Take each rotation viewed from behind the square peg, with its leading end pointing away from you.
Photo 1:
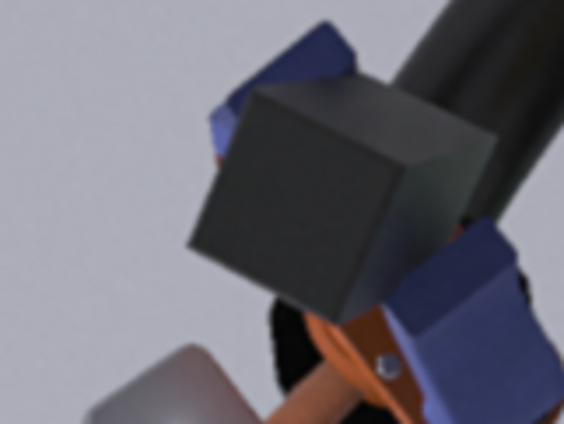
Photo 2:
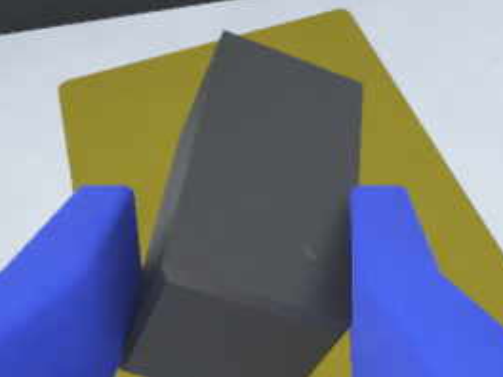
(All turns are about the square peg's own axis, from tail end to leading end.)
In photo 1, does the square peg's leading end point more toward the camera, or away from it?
Toward
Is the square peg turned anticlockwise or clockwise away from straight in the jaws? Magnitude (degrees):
23.7° clockwise
